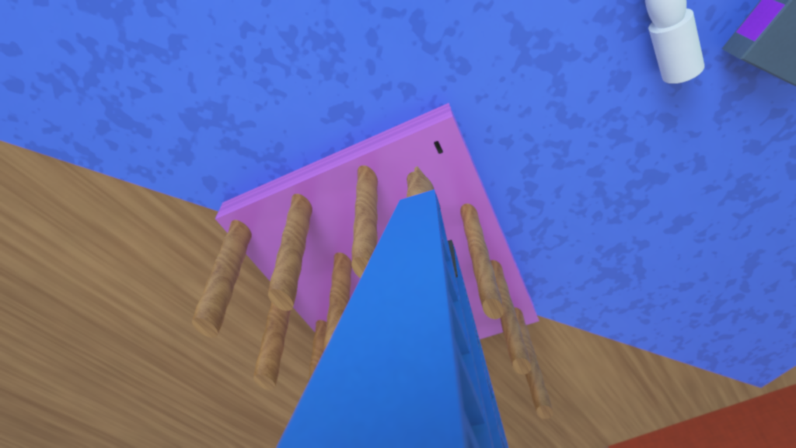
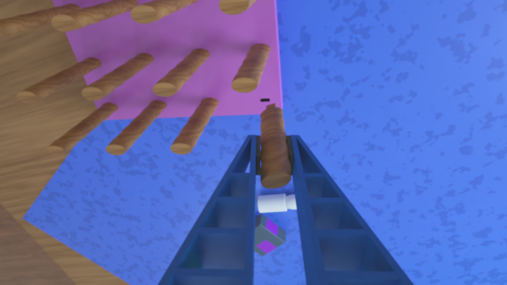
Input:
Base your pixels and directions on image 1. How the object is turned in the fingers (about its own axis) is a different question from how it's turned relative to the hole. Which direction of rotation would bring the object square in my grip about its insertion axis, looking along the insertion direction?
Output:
Clockwise
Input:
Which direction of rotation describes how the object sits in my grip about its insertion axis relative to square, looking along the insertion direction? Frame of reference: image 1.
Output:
Counterclockwise
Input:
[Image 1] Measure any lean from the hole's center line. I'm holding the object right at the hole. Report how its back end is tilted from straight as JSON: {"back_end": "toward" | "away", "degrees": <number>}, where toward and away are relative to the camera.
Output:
{"back_end": "toward", "degrees": 6.7}
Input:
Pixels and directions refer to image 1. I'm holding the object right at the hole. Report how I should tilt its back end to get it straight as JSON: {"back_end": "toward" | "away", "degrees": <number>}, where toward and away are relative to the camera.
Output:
{"back_end": "away", "degrees": 6.7}
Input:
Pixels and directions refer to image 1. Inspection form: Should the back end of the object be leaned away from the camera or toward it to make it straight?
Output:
The back end should be leaned 6.7° away from the camera.
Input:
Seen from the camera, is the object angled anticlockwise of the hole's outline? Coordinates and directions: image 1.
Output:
Yes
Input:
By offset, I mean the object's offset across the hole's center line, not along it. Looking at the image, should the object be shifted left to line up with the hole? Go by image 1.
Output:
No
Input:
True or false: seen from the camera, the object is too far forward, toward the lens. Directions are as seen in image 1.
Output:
True
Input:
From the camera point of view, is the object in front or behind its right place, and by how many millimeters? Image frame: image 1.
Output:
In front, 4 mm
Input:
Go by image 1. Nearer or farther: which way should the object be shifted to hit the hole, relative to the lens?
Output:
Farther
